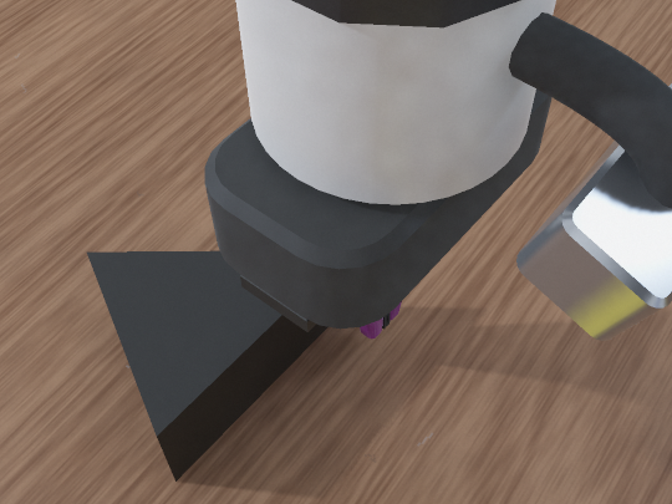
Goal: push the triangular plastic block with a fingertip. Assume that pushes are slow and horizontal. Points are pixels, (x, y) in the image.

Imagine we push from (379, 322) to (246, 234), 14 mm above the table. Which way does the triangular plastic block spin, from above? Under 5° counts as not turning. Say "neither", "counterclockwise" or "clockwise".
counterclockwise

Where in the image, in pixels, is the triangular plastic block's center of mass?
(206, 334)

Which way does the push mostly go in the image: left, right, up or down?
left
